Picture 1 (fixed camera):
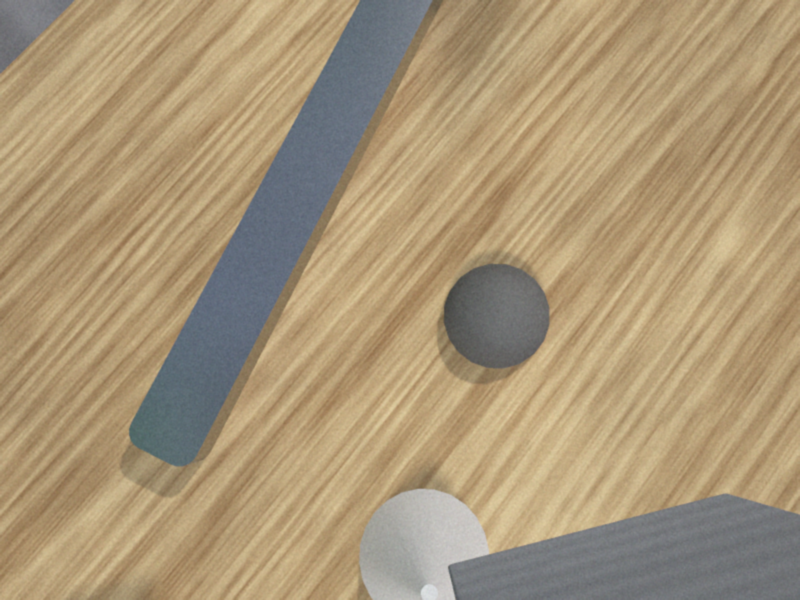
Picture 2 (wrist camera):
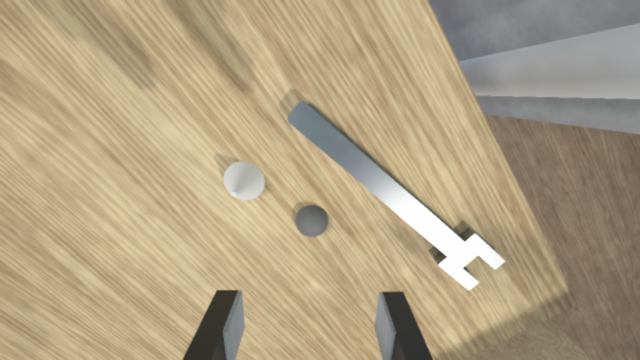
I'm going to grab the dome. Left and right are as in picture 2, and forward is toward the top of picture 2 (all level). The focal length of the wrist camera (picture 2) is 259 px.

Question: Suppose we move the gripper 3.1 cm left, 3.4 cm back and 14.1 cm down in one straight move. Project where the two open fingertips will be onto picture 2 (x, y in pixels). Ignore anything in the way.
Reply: [252, 228] and [315, 229]

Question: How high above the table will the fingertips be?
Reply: 0.3 cm

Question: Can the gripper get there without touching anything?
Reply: No

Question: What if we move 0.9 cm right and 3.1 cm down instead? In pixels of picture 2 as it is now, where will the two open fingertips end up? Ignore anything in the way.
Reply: [271, 267] and [378, 269]

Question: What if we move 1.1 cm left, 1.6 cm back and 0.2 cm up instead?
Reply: [223, 336] and [353, 336]

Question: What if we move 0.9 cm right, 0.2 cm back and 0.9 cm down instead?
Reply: [266, 297] and [389, 298]

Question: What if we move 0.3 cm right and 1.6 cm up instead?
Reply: [241, 336] and [390, 337]

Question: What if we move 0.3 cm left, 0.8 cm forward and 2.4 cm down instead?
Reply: [247, 264] and [362, 266]

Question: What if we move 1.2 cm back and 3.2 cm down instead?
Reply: [258, 282] and [363, 283]

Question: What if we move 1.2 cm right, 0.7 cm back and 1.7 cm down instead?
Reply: [273, 294] and [389, 295]

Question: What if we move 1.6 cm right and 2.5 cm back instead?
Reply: [279, 345] and [403, 346]
